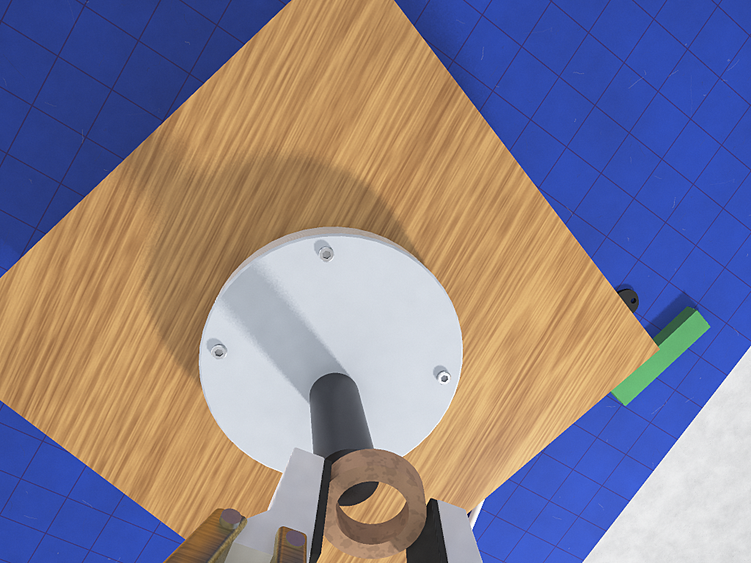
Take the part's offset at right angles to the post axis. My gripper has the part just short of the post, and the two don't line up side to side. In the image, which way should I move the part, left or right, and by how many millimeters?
Left, 6.3 mm
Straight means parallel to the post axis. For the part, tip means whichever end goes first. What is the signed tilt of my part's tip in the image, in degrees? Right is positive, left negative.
8°
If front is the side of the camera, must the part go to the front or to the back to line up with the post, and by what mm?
To the front, 3.0 mm.
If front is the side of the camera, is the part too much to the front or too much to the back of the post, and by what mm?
Too much to the back, 3.0 mm.
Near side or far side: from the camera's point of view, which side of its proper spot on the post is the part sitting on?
Far side
